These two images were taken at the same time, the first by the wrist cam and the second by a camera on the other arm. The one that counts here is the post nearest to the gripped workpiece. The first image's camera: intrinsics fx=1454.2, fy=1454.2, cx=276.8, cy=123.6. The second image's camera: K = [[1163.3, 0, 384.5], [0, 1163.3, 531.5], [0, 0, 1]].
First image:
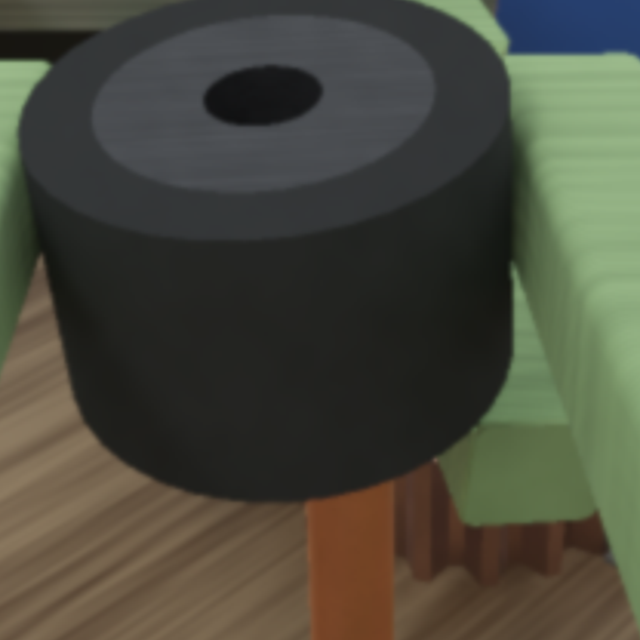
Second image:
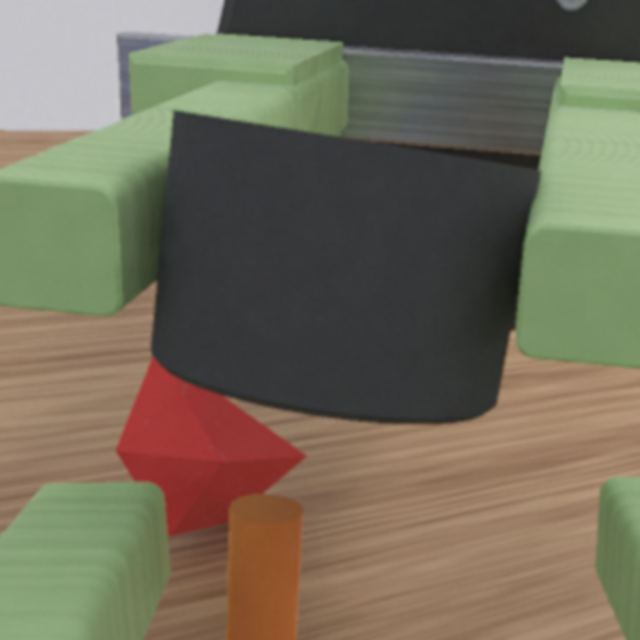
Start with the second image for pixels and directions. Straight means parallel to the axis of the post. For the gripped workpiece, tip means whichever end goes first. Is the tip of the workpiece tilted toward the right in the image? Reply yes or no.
no

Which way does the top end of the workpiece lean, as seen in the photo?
Right

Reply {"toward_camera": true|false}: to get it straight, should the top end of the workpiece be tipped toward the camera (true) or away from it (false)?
{"toward_camera": true}

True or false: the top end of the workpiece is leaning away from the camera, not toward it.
True

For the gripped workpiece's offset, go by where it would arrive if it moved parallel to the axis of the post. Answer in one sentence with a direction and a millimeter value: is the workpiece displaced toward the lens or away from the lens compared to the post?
It is displaced 2.4 mm away from the lens.

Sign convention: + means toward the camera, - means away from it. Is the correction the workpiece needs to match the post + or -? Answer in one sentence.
The correction is +.

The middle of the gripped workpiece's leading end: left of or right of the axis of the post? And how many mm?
4.8 mm right

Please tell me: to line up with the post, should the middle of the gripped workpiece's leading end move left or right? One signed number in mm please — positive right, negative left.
-4.8
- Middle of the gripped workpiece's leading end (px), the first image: (291, 346)
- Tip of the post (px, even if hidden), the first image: (349, 454)
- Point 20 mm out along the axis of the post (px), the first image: (345, 227)
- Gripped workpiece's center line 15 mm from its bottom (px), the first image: (271, 174)
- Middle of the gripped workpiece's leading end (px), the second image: (325, 380)
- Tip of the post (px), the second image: (266, 508)
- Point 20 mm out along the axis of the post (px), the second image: (275, 299)
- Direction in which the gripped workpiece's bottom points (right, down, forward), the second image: [-0.16, 0.94, 0.31]
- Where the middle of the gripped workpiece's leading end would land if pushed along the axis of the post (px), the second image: (317, 501)
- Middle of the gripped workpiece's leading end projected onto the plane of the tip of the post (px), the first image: (296, 482)
